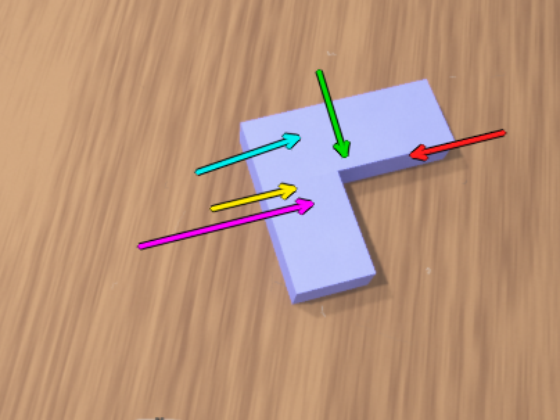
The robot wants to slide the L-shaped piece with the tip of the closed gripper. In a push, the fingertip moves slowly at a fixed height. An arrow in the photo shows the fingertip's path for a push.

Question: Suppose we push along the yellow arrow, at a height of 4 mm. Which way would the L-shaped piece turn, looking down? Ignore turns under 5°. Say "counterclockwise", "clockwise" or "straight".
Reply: straight

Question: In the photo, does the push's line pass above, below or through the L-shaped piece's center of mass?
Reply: Through it

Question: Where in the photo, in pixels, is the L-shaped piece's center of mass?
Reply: (334, 173)

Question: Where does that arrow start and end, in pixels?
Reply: From (212, 208) to (293, 188)
